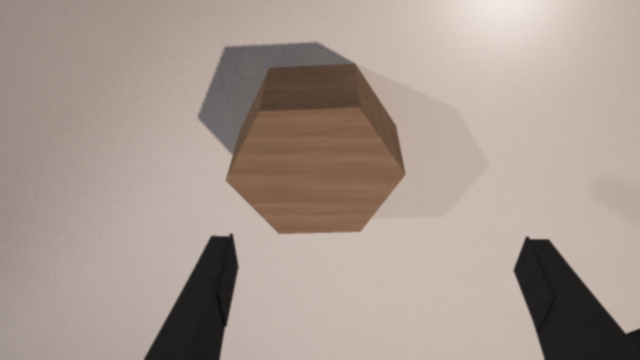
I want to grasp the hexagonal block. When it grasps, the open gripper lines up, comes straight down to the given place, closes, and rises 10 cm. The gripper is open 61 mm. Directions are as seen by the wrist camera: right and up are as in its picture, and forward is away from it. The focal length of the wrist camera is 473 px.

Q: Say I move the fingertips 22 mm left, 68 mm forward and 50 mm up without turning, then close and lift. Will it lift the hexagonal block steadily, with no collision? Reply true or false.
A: false
